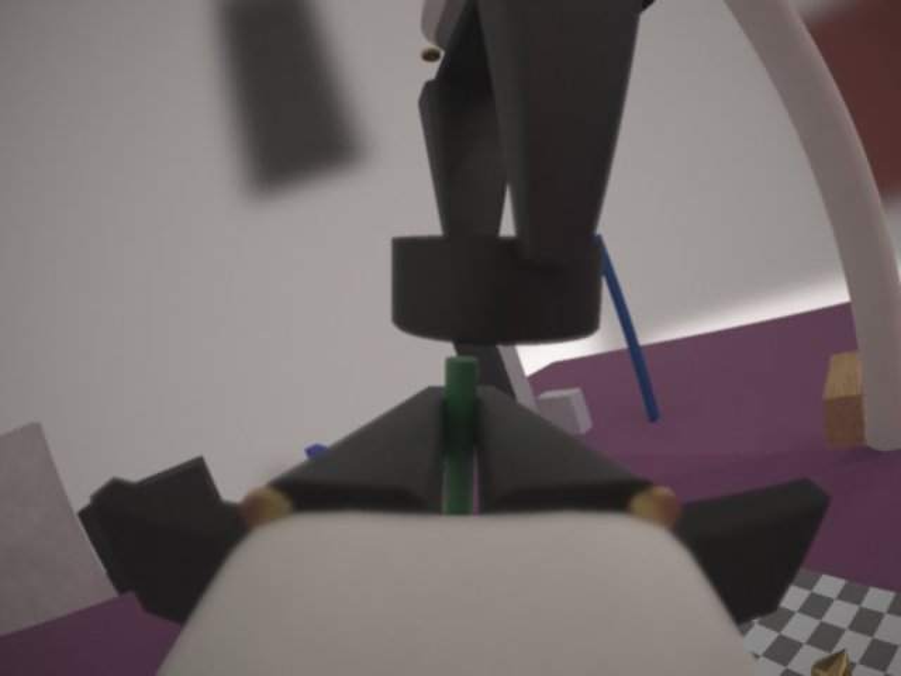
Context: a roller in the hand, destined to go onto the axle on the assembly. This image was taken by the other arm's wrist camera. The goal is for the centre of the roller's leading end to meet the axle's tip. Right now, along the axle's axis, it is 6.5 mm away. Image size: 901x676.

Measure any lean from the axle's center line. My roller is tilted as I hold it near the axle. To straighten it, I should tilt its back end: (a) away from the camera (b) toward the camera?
a
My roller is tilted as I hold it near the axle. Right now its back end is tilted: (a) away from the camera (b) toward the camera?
b
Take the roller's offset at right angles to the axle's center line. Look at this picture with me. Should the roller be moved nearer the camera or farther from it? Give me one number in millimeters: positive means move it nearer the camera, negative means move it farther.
+2.5 mm
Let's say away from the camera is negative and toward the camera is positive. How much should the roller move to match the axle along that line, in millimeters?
+2.5 mm
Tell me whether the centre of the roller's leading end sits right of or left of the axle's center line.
Right
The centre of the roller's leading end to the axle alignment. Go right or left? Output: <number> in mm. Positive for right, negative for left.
-6.3
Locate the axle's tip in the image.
[461, 358]
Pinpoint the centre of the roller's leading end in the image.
[495, 324]
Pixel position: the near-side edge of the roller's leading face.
[500, 347]
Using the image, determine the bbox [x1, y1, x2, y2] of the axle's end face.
[445, 355, 478, 362]
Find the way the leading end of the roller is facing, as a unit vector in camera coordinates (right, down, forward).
[-0.01, 0.98, 0.19]
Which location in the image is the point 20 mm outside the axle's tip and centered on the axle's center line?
[463, 251]
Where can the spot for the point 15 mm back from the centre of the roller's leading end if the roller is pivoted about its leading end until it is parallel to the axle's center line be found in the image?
[497, 245]
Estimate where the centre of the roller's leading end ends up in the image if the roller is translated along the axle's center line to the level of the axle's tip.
[494, 357]
